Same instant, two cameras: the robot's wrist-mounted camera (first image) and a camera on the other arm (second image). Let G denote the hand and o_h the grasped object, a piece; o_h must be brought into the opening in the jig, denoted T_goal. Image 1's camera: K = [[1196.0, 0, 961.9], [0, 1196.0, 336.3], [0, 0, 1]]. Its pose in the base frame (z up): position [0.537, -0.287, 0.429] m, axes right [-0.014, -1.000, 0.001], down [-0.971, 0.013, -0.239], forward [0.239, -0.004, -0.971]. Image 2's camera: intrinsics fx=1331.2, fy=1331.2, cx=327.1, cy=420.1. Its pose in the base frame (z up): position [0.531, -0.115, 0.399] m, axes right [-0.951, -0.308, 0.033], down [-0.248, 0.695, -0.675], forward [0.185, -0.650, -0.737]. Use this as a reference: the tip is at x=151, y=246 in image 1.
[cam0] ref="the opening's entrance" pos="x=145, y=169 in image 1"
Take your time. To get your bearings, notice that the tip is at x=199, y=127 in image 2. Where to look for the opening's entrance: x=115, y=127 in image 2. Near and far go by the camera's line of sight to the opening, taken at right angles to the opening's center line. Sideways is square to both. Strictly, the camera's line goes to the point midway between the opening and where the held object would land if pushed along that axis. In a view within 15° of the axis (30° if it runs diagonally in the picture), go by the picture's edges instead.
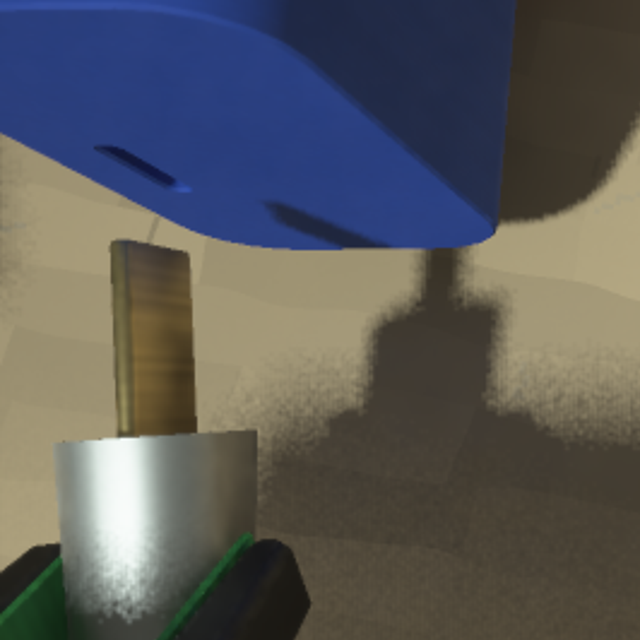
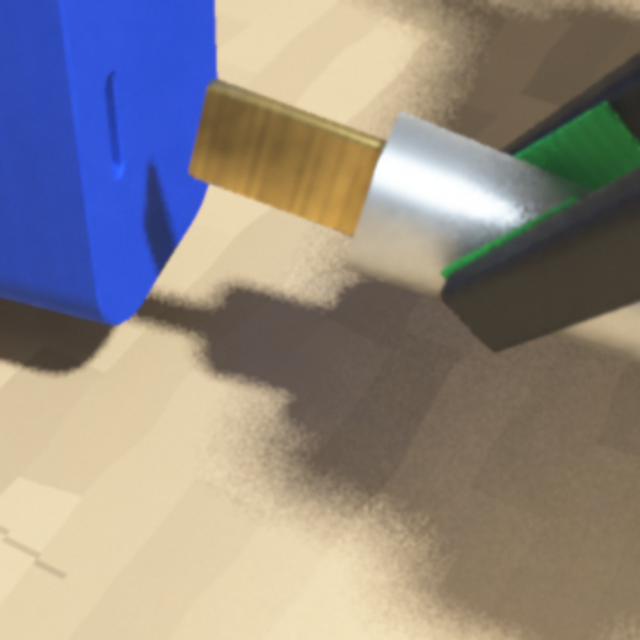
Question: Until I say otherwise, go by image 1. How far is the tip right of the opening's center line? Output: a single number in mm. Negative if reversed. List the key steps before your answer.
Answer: Tip at x=151, y=246, opening at x=145, y=169
Gap along the axis ≈ 7.8 mm
Pushed straight in, it lands at x=164, y=167
Its miss has a component of 17.9 px right
Scale that way ≈ 12.98 px/mm
Offset = 17.9 / 12.98 = 1.4 mm
So: 1.4
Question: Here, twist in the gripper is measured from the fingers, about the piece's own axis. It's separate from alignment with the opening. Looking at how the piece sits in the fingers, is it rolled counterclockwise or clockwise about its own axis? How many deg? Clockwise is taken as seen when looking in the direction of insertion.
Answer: clockwise, 6 degrees
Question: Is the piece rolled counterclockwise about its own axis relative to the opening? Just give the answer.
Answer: no
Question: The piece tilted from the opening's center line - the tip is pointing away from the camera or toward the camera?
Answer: toward
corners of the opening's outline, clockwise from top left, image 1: x=93, y=146, x=115, y=146, x=192, y=190, x=172, y=191
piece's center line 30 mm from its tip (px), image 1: x=164, y=575
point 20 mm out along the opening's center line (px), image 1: x=112, y=378
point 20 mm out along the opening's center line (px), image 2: x=315, y=172
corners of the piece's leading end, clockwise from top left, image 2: x=212, y=76, x=192, y=167, x=187, y=176, x=207, y=85
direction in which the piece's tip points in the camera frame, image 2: [-0.94, -0.34, 0.00]
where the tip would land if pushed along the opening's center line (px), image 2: x=123, y=110
